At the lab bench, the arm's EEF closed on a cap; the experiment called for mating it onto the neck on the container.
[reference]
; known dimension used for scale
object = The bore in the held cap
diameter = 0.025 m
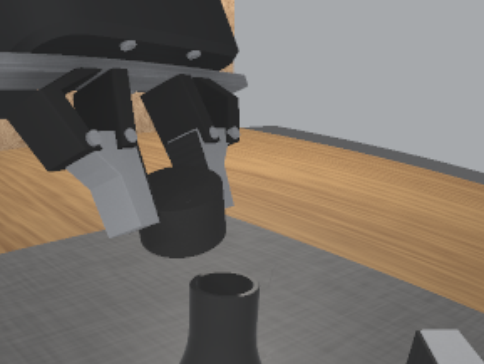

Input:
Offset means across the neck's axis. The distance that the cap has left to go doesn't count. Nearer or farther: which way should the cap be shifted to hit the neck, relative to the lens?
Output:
Nearer
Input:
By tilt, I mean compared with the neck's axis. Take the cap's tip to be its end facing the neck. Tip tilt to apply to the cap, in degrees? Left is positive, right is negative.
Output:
+6°
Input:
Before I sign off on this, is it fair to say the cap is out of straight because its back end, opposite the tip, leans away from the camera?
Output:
No
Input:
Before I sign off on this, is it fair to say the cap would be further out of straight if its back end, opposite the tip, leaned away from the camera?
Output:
No
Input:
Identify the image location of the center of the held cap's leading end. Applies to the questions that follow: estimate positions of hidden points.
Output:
(183, 232)
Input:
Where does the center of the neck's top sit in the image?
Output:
(224, 283)
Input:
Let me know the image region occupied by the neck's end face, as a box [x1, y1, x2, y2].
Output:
[190, 270, 258, 297]
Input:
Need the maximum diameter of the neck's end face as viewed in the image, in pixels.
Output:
68 px
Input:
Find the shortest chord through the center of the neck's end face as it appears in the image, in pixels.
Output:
27 px
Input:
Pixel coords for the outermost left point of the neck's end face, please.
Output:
(190, 282)
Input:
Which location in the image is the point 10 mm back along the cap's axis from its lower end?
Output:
(179, 208)
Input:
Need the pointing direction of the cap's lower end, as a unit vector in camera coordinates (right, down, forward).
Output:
[0.12, 0.74, 0.66]
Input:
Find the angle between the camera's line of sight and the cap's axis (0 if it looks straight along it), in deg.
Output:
56°
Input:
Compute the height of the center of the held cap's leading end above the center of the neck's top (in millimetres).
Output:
16 mm
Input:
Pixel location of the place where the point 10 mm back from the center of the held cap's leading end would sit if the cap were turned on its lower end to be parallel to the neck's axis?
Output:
(183, 204)
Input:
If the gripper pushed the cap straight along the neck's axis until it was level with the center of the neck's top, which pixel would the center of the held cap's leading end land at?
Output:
(182, 275)
